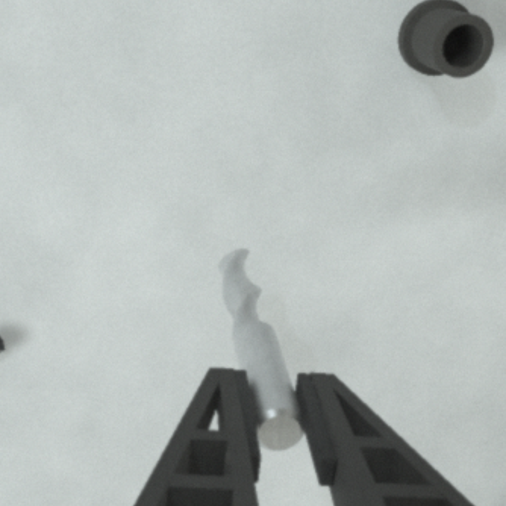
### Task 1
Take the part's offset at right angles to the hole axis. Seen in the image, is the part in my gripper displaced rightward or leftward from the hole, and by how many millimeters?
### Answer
Leftward, 49.5 mm

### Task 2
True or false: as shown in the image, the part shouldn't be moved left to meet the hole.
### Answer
True

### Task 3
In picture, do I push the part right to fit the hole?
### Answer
Yes

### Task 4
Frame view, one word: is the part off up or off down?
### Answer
down

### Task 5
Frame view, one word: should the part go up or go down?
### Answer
up

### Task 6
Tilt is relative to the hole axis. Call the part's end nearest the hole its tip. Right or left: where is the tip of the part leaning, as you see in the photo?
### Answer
left

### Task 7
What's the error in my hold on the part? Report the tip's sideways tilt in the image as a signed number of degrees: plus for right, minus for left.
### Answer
-2.5°

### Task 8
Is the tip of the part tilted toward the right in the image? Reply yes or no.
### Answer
no

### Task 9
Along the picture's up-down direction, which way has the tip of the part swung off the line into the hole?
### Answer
Upward
